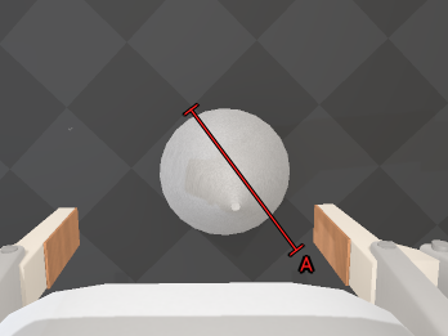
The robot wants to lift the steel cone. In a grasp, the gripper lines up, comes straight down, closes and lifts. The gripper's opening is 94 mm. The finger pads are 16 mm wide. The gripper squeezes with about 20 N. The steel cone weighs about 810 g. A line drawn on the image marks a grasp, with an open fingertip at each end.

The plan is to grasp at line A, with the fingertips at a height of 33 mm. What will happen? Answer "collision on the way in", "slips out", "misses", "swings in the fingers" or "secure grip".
slips out
